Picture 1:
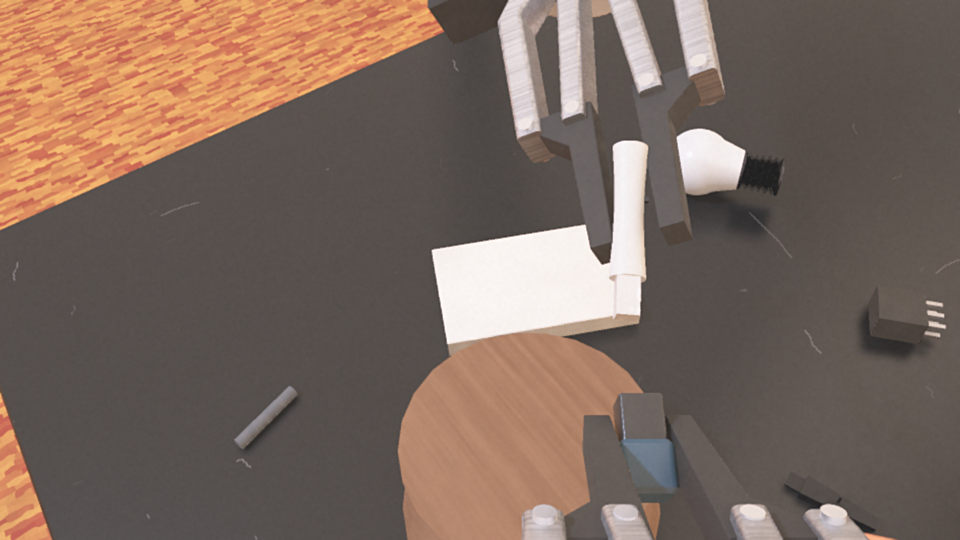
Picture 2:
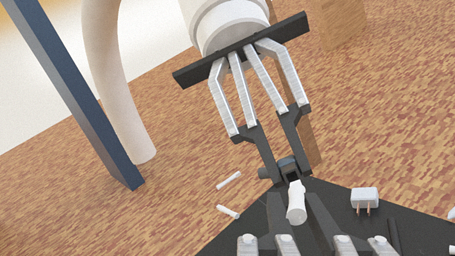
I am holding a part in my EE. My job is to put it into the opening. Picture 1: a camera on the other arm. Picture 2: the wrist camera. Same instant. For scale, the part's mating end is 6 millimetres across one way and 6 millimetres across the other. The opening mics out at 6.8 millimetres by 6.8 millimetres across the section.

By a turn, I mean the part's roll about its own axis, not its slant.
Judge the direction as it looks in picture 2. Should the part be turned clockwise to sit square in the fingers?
yes

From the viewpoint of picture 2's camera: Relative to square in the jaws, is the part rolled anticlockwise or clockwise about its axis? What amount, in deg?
anticlockwise, 24.5°

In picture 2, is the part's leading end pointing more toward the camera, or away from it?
away

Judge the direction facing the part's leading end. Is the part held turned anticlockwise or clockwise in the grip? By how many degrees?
clockwise, 24.5°
